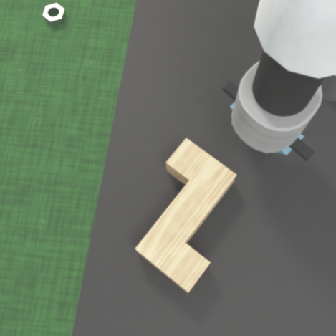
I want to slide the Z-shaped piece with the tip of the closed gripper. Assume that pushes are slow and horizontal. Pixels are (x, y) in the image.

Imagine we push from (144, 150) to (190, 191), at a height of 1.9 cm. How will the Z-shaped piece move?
It slides, and turns clockwise by about 15° (seen from above).
